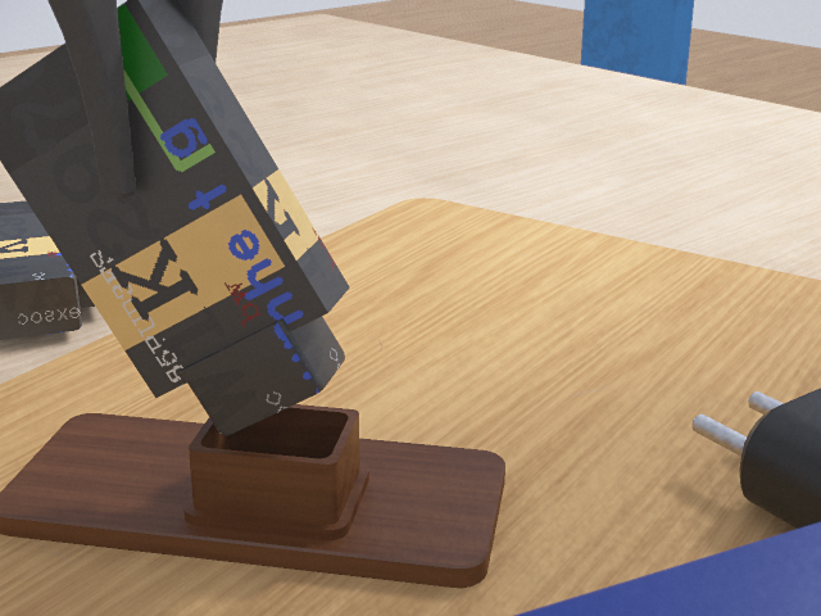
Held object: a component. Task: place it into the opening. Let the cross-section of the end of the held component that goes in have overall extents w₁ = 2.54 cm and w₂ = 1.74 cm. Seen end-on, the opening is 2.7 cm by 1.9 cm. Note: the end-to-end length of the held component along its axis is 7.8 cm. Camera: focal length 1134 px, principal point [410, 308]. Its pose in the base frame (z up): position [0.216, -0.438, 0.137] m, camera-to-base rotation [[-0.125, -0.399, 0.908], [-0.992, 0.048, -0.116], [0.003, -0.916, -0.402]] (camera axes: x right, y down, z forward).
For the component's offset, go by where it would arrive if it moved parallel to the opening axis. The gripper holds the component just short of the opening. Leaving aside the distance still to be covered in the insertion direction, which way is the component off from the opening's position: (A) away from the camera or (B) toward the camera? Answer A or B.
B
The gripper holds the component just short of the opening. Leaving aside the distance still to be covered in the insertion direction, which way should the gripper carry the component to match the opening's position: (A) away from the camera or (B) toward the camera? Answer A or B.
A
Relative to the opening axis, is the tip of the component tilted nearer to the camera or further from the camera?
nearer
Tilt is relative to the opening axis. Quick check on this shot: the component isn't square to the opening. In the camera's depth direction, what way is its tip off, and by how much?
Toward the camera, 14°
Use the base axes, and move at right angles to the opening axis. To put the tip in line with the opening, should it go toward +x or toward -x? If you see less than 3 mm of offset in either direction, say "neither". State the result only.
neither
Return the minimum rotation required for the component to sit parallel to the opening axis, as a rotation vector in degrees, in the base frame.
[29, -13, 0]
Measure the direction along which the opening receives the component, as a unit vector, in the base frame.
[0.00, 0.00, -1.00]
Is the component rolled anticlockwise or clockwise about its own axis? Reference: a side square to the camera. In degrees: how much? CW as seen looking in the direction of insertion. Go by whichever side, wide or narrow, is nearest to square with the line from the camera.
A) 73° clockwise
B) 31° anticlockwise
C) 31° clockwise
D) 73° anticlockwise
C
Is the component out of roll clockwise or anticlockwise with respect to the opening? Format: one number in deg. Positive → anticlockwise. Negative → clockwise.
-3
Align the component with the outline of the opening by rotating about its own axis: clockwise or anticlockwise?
anticlockwise
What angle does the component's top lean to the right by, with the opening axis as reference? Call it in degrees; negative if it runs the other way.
-28
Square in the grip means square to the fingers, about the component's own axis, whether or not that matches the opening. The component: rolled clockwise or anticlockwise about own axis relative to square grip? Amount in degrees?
19° anticlockwise
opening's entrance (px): [276, 429]
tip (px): [285, 397]
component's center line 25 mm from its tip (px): [219, 291]
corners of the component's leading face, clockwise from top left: [253, 401], [346, 357], [321, 392], [223, 437]
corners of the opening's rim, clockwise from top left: [227, 401], [351, 413], [328, 459], [196, 446]
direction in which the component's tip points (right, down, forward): [0.50, 0.84, 0.20]
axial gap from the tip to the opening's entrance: 8.3 mm
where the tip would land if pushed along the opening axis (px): [287, 433]
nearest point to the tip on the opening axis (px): [274, 393]
